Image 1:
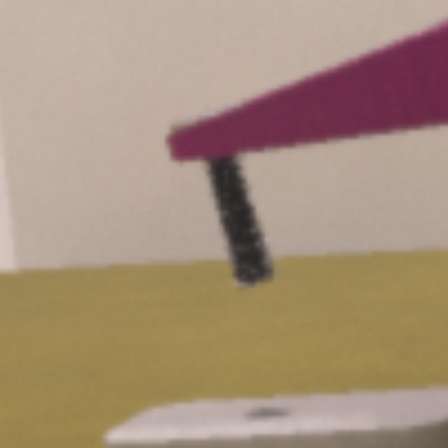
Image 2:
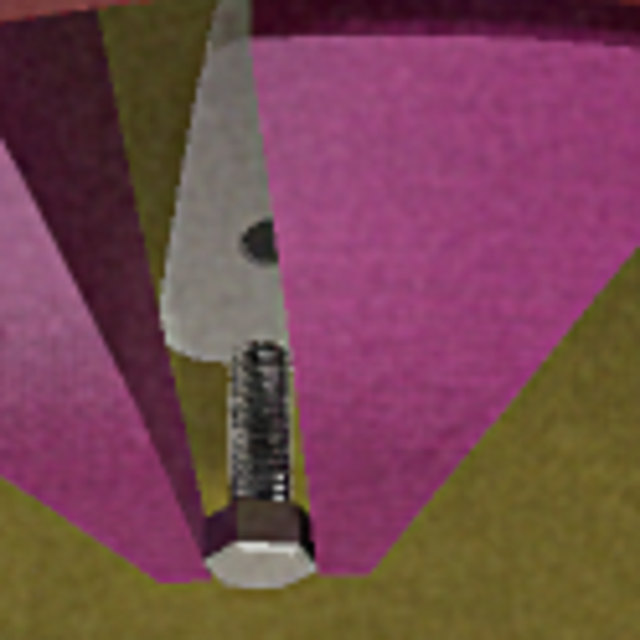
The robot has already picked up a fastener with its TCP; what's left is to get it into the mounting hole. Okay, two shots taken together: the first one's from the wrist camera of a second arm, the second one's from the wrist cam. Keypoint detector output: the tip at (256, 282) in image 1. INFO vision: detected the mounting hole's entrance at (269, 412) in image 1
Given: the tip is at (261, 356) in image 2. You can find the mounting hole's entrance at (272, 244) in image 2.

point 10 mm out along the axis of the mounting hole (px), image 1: (263, 358)
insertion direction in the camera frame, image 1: [0.09, 0.99, 0.08]
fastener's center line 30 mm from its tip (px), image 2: (260, 554)
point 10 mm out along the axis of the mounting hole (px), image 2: (268, 287)
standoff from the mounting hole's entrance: 24.1 mm
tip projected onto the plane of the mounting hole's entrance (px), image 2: (272, 244)
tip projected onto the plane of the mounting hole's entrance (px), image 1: (269, 412)
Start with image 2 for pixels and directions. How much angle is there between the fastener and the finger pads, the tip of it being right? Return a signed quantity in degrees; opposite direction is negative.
0.0
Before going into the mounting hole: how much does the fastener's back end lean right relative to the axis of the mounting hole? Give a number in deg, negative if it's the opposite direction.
3.6
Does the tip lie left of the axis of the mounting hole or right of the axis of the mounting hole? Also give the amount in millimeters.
0.0 mm
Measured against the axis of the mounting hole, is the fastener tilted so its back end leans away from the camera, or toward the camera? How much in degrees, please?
away, 9.8°
